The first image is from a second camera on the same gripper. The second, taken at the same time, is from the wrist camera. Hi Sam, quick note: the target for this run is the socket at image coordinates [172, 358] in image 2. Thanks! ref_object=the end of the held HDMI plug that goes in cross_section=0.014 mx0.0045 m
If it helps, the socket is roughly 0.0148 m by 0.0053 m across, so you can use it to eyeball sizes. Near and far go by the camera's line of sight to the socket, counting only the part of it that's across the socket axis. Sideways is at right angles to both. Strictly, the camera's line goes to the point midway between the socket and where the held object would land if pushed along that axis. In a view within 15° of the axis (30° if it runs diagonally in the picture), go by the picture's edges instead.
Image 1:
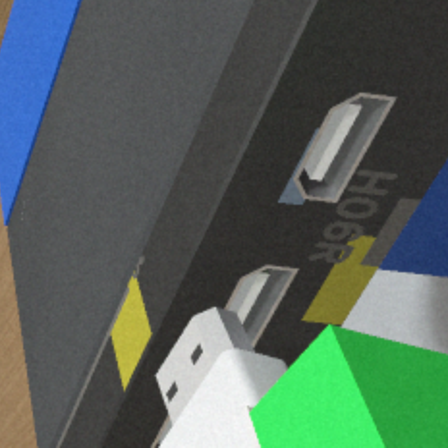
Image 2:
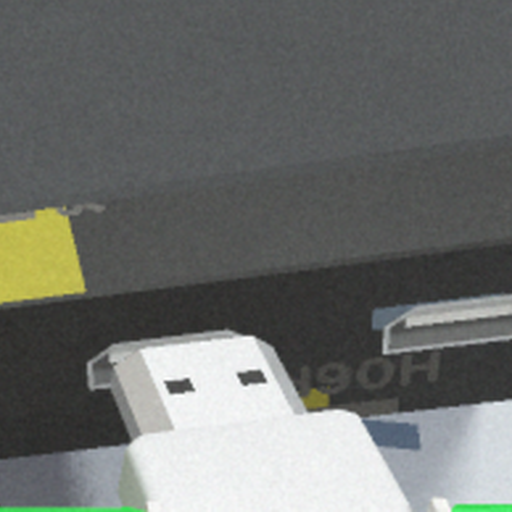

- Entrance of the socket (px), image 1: (250, 308)
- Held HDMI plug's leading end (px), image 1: (190, 349)
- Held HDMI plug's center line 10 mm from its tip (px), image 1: (218, 419)
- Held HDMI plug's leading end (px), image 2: (191, 357)
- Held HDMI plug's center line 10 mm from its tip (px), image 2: (240, 460)
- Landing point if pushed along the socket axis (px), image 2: (170, 289)
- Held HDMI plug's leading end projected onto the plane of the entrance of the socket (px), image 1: (175, 298)
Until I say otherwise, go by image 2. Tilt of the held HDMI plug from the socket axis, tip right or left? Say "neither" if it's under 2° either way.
Left
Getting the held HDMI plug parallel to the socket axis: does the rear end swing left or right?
Left
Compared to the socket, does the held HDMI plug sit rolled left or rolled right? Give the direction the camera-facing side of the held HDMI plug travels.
Right
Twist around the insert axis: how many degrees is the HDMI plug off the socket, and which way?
10°, clockwise
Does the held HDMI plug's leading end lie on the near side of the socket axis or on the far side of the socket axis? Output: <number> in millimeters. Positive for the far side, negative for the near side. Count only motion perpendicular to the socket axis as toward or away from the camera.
-9.7
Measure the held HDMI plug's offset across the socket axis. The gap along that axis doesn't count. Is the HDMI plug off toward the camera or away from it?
toward
